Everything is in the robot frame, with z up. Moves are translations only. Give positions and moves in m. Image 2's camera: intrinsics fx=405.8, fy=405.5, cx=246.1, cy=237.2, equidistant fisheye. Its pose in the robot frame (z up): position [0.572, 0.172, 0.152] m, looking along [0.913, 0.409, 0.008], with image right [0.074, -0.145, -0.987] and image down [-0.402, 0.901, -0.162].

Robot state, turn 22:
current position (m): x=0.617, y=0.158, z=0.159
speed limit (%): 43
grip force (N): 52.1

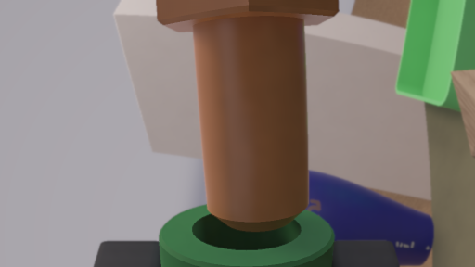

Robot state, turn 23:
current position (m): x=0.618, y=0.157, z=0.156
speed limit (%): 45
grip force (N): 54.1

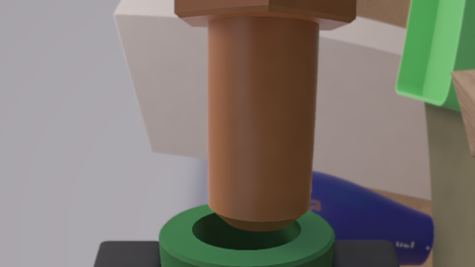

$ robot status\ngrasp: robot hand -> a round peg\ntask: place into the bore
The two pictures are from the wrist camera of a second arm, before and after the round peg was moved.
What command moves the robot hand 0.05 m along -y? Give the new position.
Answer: x=0.618, y=0.107, z=0.156

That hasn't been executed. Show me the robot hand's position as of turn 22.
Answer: x=0.617, y=0.158, z=0.159
